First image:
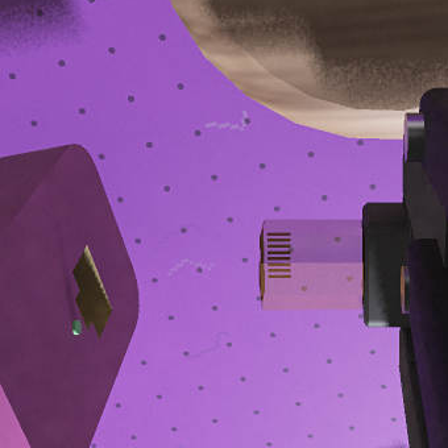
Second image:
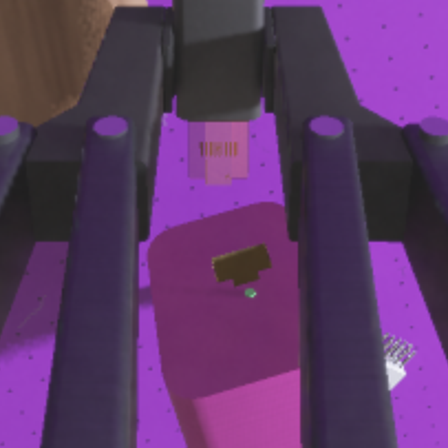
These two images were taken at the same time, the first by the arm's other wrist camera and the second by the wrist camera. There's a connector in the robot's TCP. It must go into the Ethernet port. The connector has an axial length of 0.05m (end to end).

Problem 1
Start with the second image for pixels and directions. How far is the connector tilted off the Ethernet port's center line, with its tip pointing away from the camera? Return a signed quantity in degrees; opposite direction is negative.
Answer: -1
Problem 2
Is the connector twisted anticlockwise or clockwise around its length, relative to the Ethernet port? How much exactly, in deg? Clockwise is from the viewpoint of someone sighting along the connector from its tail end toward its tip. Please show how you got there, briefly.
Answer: Across its tip, its midline runs from (189, 168) to (247, 168)
Matched to the Ethernet port, that would run from (190, 171) to (246, 165)
So it's rolled about 10° clockwise
So: Clockwise, 10°
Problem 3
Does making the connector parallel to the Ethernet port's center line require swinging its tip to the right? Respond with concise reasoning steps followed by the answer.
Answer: Tip at (218, 168)
30 mm back along its center line: (218, 36)
If it were straight, that would be at (186, 43)
The difference has a component of 32.6 px to the right
At about 5.37 px/mm, that's 32.6 / 5.37 = 6.1 mm
Its tail end leans asin(6.1 / 30) = 12° that way, so its tip points to the left
So: Yes
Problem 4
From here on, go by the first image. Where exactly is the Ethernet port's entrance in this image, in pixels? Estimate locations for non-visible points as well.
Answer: (93, 291)
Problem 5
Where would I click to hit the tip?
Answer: (262, 264)
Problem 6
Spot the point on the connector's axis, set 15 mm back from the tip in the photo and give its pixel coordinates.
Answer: (363, 263)
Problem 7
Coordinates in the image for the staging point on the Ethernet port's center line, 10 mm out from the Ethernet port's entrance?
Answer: (156, 280)
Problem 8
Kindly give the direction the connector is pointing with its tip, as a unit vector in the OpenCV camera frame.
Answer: [-1.00, 0.00, -0.01]
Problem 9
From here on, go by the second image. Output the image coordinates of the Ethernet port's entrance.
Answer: (241, 262)
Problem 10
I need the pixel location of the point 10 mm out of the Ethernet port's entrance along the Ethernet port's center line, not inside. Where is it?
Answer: (232, 228)
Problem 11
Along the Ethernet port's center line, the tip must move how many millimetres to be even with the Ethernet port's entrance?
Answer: 26.2 mm
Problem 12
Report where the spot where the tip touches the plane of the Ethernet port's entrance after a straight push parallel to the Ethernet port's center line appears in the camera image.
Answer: (242, 262)
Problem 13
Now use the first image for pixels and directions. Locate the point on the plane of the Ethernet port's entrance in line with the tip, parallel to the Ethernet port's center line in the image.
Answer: (93, 293)
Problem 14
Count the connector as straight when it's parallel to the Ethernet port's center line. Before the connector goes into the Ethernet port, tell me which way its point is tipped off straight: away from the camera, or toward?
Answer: Toward
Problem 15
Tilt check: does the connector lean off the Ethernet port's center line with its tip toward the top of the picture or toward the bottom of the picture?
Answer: Up
